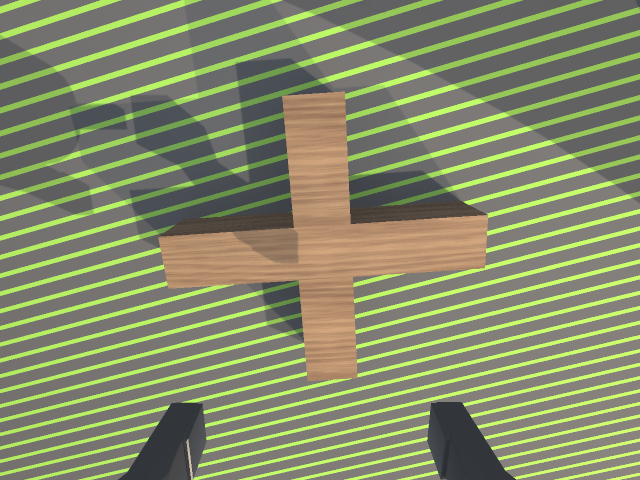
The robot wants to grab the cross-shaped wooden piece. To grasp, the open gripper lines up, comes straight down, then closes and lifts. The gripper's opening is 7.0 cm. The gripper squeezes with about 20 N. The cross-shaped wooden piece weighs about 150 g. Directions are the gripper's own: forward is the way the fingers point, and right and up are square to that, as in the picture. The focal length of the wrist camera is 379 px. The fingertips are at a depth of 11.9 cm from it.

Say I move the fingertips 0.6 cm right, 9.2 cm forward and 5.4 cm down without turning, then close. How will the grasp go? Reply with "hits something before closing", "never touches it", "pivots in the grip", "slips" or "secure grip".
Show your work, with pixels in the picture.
Open fingertips: (268, 380) and (387, 380)
Their height above the table: 1.6 cm
Way in: clear.
Between the pads: nothing. They close 0.6 cm to the side of it.
Answer: never touches it
